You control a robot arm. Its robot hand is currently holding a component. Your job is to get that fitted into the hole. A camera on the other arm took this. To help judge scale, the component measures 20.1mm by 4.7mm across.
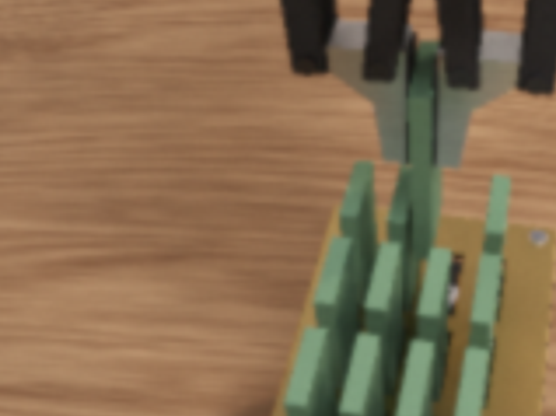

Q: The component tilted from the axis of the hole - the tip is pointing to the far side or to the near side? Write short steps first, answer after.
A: If it were straight, the component would be seen about 43° from end-on
It's seen about 40° from end-on
Its rear end leans 43 - 40 = 3° to the near side, so its tip points to the far side
So: far side

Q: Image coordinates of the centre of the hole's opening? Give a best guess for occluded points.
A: [447, 282]

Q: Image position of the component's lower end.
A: [428, 230]

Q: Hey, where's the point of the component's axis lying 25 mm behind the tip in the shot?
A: [427, 164]

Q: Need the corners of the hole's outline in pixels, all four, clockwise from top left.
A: [441, 252], [463, 255], [453, 315], [430, 312]

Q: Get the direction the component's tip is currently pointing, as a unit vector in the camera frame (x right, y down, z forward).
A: [0.06, 0.48, 0.88]

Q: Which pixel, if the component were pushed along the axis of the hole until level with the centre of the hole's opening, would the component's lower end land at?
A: [427, 276]

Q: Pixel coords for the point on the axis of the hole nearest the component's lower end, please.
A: [449, 237]
